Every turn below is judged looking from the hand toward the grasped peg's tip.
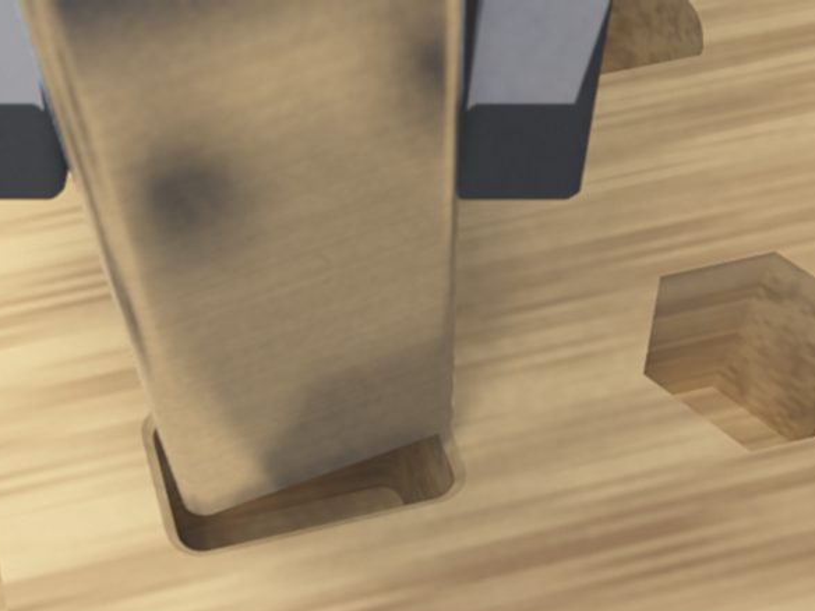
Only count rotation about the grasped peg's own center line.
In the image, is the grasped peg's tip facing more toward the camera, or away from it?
Away

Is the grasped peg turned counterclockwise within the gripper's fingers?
Yes

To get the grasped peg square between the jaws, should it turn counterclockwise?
No
